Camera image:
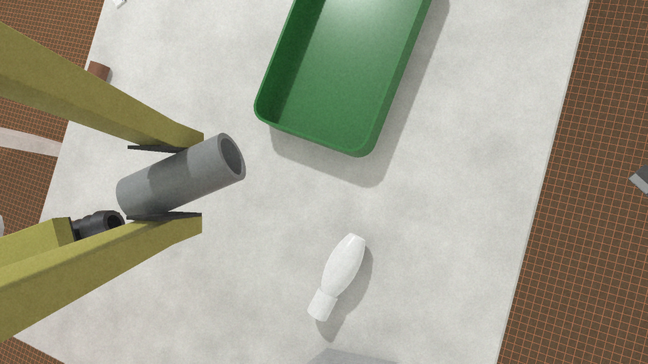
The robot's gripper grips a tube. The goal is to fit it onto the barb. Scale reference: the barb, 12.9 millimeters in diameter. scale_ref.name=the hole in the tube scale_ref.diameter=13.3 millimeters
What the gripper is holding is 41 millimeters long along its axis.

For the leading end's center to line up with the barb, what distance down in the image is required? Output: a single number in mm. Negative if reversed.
5
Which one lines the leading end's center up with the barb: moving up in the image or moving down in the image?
Down
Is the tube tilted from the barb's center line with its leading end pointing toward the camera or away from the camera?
Toward
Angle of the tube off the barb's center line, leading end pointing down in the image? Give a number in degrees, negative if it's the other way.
1
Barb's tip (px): [114, 223]
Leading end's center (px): [133, 199]
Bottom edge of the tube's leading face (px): [144, 221]
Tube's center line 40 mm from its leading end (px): [229, 157]
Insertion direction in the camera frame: [-0.90, 0.33, 0.28]
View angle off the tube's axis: 54 degrees
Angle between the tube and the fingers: 94 degrees
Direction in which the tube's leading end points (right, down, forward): [-0.90, 0.37, 0.22]
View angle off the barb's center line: 47 degrees
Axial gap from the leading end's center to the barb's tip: 11 mm
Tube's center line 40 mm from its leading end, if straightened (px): [228, 161]
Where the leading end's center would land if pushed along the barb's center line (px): [109, 209]
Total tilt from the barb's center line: 4 degrees
